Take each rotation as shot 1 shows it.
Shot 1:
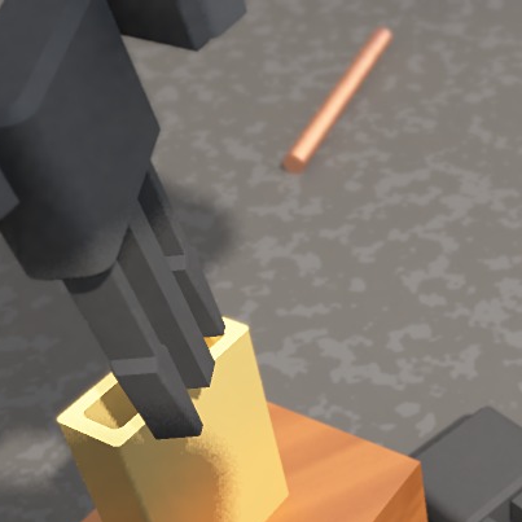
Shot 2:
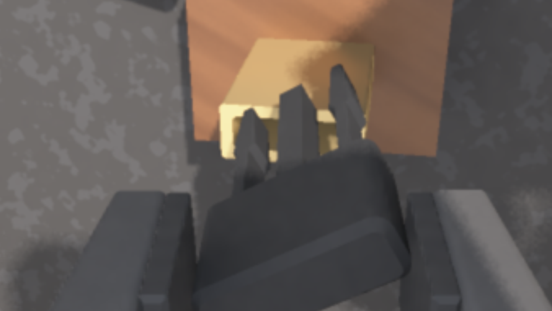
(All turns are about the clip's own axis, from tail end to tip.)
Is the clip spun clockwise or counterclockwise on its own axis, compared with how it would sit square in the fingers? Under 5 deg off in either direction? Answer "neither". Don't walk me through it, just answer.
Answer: Counterclockwise

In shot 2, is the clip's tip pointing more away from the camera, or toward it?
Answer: Away

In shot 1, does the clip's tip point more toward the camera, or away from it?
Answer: Away

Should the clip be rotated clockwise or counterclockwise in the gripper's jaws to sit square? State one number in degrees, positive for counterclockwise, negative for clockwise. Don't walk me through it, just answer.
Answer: -27.9
